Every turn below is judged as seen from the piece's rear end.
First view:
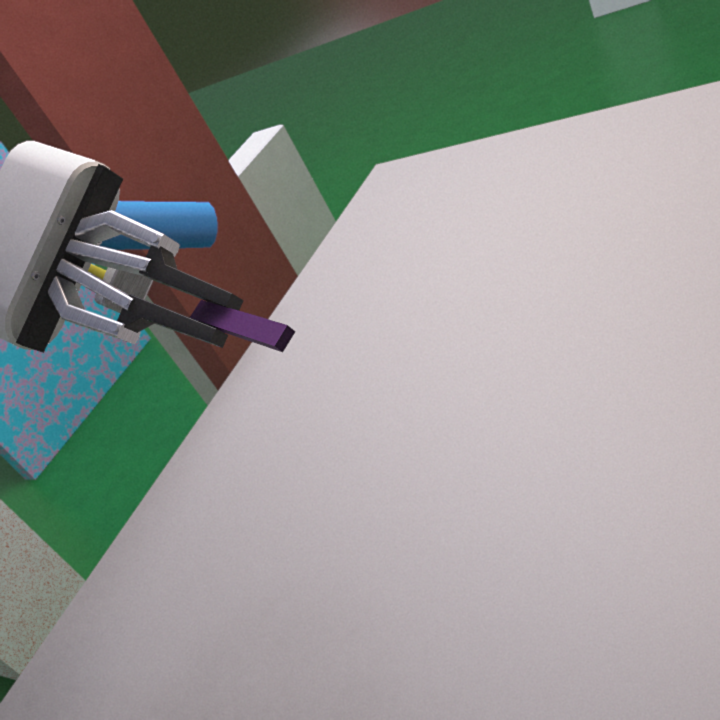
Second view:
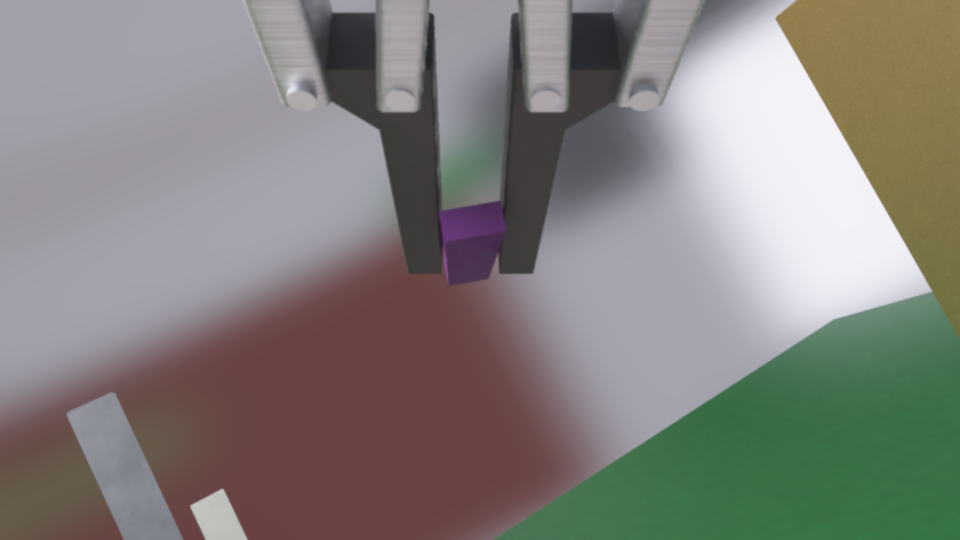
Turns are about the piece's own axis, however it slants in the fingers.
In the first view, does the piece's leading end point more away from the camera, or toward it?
Toward

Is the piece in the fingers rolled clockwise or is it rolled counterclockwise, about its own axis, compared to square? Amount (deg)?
Counterclockwise, 10.1°

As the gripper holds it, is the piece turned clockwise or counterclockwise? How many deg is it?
Counterclockwise, 10.1°
